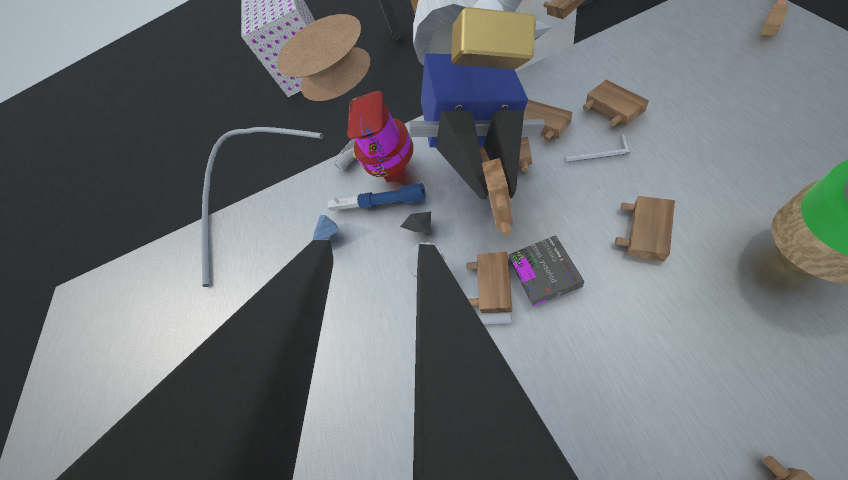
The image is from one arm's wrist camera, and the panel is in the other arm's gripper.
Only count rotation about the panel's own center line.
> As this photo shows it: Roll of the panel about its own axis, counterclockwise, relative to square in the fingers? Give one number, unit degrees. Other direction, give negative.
+21.8
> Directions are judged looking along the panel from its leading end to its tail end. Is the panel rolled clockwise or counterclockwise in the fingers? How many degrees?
Counterclockwise, 21.8°
